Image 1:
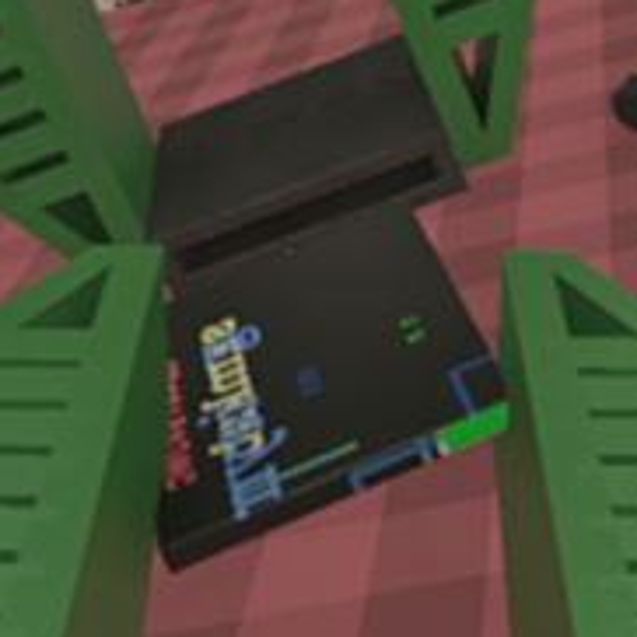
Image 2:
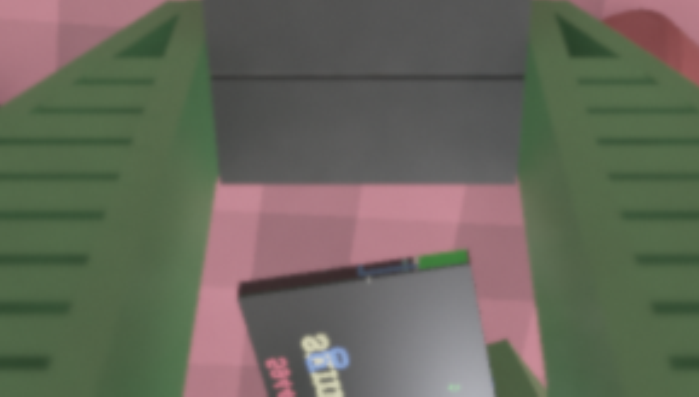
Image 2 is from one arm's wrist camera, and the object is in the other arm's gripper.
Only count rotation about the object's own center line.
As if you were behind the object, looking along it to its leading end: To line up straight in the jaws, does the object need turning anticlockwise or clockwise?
clockwise

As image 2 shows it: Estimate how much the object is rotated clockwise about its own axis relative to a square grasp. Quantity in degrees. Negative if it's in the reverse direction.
21

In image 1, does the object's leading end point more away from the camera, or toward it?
away

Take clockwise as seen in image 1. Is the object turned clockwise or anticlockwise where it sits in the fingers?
anticlockwise
